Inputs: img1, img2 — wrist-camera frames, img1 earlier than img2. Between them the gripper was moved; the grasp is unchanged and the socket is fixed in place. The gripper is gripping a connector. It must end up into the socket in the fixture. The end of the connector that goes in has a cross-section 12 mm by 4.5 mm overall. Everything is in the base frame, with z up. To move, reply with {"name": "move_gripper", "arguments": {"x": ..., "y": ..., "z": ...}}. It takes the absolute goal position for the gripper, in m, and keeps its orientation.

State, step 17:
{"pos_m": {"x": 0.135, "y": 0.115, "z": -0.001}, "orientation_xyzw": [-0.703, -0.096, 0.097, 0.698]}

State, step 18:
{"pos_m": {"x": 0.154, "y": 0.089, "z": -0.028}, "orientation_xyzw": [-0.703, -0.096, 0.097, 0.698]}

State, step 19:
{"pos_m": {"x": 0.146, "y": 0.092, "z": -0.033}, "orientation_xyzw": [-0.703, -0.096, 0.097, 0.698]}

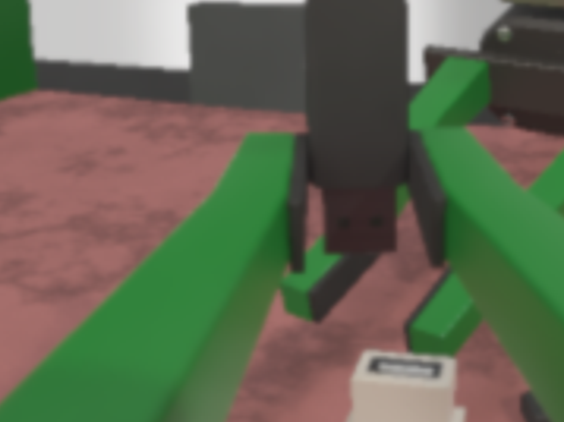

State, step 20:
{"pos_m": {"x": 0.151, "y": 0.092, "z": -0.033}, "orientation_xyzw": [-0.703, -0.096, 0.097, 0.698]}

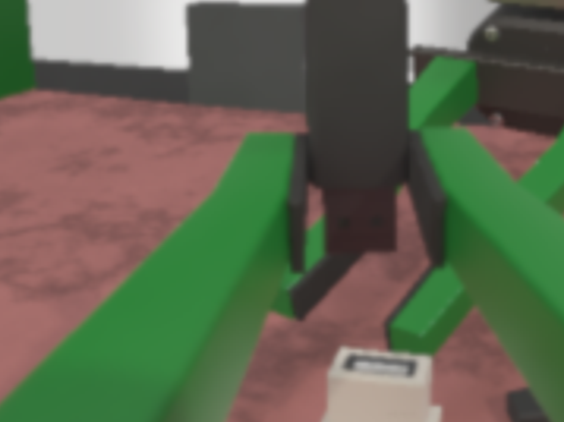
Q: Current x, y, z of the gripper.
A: {"x": 0.151, "y": 0.092, "z": -0.033}
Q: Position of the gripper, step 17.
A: {"x": 0.135, "y": 0.115, "z": -0.001}
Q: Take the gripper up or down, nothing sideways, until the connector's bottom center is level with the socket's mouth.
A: {"name": "move_gripper", "arguments": {"x": 0.151, "y": 0.092, "z": -0.057}}
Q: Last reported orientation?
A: [-0.703, -0.096, 0.097, 0.698]
